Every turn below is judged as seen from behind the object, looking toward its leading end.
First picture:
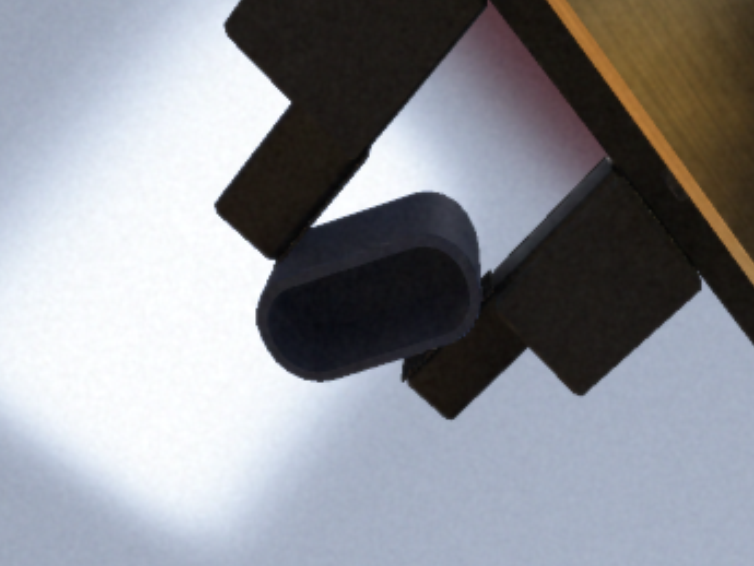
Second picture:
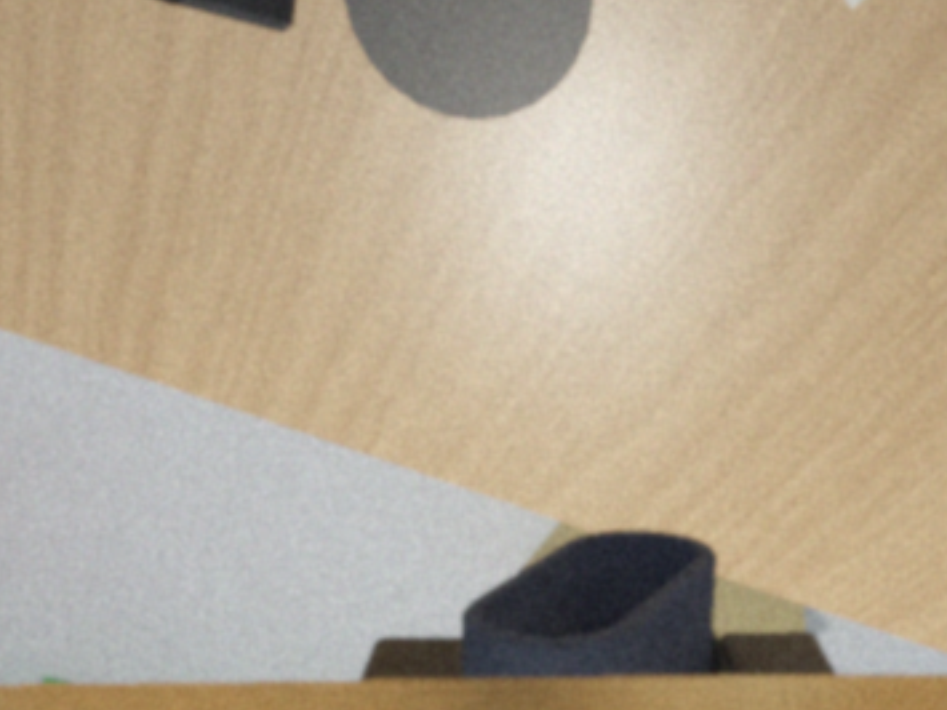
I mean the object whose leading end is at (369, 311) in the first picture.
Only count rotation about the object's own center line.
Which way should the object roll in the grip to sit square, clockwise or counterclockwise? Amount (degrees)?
clockwise, 27°
